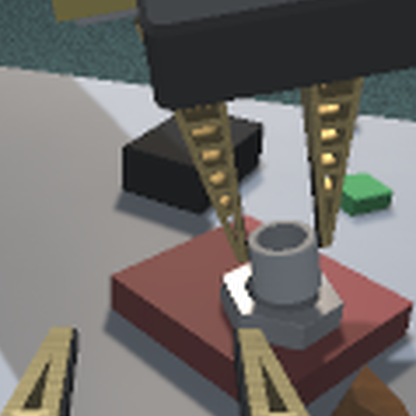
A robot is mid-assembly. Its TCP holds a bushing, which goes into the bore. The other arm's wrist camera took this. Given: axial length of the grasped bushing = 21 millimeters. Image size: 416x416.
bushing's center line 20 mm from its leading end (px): (281, 238)
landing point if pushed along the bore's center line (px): (285, 297)
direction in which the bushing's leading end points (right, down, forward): [0.17, 0.89, 0.42]
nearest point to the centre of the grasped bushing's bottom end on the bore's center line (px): (284, 275)
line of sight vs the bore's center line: 56.4 degrees
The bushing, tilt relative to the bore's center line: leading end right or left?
right
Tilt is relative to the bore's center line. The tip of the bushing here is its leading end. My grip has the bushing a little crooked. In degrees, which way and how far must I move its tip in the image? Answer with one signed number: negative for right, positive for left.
12.5°
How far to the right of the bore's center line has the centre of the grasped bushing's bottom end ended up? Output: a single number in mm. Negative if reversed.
1.6
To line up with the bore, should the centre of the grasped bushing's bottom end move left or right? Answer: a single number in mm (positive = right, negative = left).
-1.6
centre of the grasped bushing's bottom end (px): (287, 283)
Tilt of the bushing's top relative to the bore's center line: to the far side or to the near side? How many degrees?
near side, 2.8 degrees
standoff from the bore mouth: 6.5 mm
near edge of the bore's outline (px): (278, 311)
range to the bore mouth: 32.1 cm
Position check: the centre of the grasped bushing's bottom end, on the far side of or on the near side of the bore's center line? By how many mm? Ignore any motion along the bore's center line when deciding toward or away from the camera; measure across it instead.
Hard to tell from this view: somewhere between 8.0 mm to the near side and 2.0 mm to the far side. I'd look again from closer, or from another side.
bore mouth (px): (282, 289)
